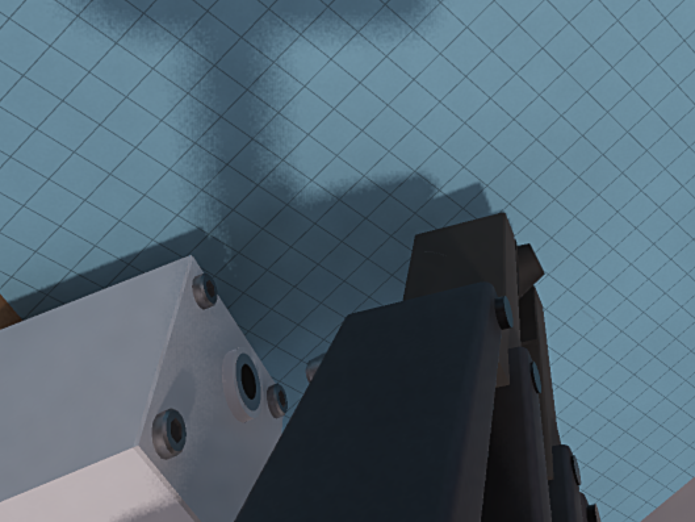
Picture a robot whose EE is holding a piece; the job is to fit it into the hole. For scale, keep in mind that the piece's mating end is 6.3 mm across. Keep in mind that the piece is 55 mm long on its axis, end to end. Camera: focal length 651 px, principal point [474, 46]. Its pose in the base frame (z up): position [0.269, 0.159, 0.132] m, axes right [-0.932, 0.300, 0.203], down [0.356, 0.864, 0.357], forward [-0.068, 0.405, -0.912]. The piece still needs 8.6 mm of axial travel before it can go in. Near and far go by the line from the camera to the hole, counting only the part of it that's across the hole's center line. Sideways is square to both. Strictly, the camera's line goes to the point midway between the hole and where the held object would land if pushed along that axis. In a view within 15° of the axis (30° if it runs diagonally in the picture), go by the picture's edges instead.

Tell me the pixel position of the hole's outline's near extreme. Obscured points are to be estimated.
[241, 384]

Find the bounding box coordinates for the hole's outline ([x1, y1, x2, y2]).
[240, 363, 256, 399]

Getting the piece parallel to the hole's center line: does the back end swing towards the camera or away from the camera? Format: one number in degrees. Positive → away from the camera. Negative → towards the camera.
4

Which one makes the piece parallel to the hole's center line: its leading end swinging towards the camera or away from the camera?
towards

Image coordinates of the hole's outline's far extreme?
[254, 379]

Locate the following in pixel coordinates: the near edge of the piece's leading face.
[307, 378]

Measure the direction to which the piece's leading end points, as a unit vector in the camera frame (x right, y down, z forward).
[-0.89, 0.45, -0.03]

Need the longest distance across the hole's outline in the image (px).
36

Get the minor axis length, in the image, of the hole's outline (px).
14

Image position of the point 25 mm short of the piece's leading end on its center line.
[415, 322]

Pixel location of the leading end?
[310, 377]

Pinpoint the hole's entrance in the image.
[248, 381]

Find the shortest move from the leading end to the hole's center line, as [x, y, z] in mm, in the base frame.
[0.0, -10.2, 5.2]

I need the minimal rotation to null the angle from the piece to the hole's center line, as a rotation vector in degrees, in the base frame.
[0, 1, -6]

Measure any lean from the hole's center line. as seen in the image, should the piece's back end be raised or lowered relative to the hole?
it should be lowered.

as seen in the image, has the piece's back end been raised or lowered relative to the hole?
it's been raised.

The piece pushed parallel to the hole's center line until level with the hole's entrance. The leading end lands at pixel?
[272, 392]

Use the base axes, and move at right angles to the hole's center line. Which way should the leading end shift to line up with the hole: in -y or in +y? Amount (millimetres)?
10.2 mm -y

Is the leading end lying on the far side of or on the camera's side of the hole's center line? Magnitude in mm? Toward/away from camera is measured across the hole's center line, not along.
10.8 mm to the far side

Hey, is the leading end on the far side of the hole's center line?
yes

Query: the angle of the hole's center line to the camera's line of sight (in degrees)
68
